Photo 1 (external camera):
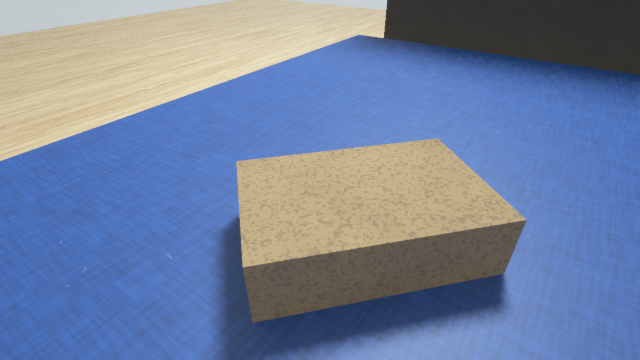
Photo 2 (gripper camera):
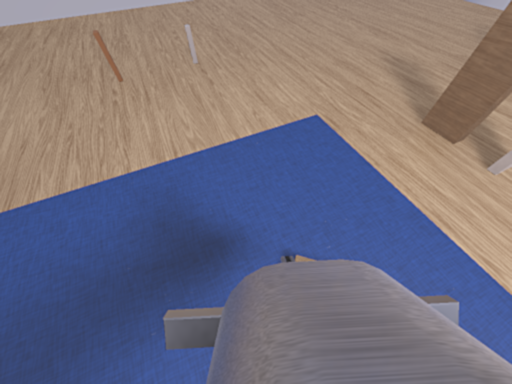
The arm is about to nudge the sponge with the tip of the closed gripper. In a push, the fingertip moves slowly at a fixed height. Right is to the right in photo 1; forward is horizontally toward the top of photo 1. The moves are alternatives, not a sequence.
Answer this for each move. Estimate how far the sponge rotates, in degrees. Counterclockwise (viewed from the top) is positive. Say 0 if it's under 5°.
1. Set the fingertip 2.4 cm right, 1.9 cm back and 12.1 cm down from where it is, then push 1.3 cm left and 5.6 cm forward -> 19
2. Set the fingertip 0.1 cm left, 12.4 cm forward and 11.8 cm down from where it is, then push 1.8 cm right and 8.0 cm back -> -32
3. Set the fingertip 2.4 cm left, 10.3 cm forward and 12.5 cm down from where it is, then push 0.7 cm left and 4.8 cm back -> 22
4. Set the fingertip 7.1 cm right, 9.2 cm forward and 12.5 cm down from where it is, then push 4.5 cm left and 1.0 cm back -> 8
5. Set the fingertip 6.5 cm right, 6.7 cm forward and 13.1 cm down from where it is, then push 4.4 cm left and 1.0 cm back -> 0
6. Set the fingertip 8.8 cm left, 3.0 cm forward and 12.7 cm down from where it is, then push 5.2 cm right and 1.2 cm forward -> 0
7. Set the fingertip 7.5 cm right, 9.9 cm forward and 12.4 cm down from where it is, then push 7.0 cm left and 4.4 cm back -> 0
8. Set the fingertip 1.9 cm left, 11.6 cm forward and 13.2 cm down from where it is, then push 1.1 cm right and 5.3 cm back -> 0
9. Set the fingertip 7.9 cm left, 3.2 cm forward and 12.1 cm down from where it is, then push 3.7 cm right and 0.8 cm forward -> 0
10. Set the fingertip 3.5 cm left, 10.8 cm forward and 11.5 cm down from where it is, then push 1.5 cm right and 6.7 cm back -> 25
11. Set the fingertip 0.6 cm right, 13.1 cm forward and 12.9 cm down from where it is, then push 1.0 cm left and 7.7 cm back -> 0
